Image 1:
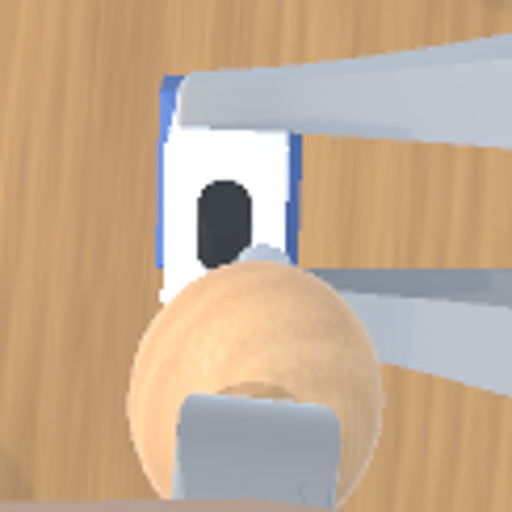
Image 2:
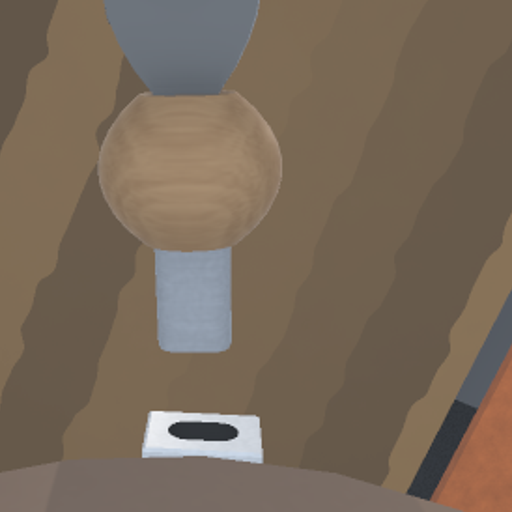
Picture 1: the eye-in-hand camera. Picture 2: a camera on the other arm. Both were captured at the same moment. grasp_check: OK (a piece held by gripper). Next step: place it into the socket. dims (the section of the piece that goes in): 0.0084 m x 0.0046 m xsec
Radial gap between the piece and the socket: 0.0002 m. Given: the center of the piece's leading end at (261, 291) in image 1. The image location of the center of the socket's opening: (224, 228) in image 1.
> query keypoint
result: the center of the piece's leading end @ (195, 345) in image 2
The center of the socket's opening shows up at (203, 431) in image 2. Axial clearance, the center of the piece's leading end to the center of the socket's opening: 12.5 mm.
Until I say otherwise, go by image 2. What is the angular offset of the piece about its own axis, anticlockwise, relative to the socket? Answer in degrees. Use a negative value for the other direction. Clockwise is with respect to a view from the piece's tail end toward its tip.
-3
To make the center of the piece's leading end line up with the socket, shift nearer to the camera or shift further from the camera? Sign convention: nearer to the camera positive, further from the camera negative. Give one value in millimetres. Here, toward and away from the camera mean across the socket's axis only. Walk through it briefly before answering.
Image 2: tip at (195, 345), socket at (203, 431)
Image 1: tip at (261, 291), socket at (224, 228)
Let g be the gap along the axis, d the offset away from image 2's camera, and s the offset to the right in image 2
s ≈ -1.5 mm
In image 2 it looks 9.6 mm out along the axis: 0.89 g + 0.46 d = 9.6
In image 1 it looks 3.4 mm across the axis (right is positive): -1.0 d - 0.07 s = 3.4
Solving: g = 12.5 mm, d = -3.3 mm
Answer: -3.3
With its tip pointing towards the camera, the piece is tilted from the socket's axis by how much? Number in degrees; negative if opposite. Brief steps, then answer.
If it were straight, the piece would be seen about 68° from end-on
It's seen about 69° from end-on
Its tail end leans 69 - 68 = 1° further from the camera, so its tip points nearer to the camera
Answer: 1
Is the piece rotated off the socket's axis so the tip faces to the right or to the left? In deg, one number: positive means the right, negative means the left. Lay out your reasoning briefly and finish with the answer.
Tip at (195, 345)
30 mm back along its center line: (187, 75)
If it were straight, that would be at (206, 75)
The difference has a component of 19.4 px to the left
At about 9.66 px/mm, that's 19.4 / 9.66 = 2.0 mm
Its tail end leans asin(2.0 / 30) = 4° that way, so its tip points to the right
Answer: 4
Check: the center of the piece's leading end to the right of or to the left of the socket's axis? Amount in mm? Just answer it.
1.5 mm left
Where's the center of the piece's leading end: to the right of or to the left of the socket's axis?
Left
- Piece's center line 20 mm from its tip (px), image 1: (255, 399)
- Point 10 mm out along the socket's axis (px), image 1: (221, 262)
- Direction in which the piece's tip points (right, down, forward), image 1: [0.07, -0.30, 0.95]
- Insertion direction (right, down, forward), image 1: [0.06, -0.23, 0.97]
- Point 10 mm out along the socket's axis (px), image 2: (207, 355)
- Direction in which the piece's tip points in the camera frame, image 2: [0.03, 0.95, 0.30]
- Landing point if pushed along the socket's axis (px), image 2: (190, 443)
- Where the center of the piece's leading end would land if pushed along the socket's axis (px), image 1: (262, 245)
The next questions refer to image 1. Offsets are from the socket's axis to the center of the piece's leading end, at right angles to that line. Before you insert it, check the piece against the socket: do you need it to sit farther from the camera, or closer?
Closer
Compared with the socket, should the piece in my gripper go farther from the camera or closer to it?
It should go closer to the camera.
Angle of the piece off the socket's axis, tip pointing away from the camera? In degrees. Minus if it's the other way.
-4
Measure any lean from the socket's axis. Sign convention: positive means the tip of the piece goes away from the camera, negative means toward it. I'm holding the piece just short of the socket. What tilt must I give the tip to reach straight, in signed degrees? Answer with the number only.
4
